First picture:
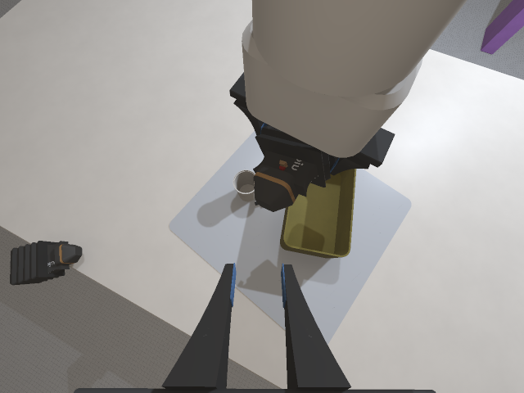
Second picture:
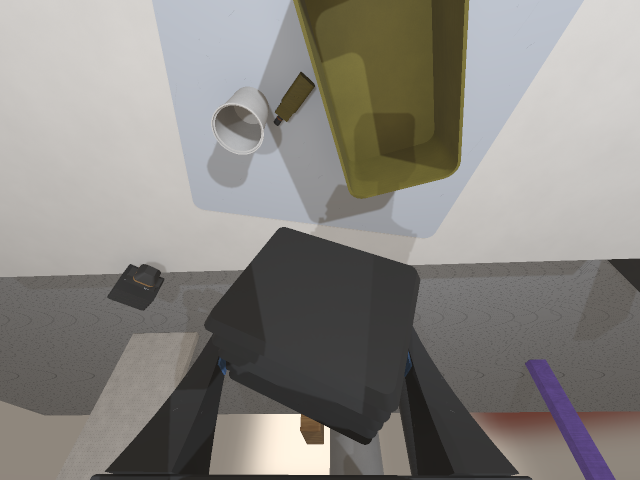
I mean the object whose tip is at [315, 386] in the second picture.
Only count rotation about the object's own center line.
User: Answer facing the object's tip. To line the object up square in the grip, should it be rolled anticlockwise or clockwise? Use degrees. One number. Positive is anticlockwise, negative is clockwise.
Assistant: -22
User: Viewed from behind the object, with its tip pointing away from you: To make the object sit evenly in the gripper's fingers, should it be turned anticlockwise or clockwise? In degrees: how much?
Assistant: 22° anticlockwise
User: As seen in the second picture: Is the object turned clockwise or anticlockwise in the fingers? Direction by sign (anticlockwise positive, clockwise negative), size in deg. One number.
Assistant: -22
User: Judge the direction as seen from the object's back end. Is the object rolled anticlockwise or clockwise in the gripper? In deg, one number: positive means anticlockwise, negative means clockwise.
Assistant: -22
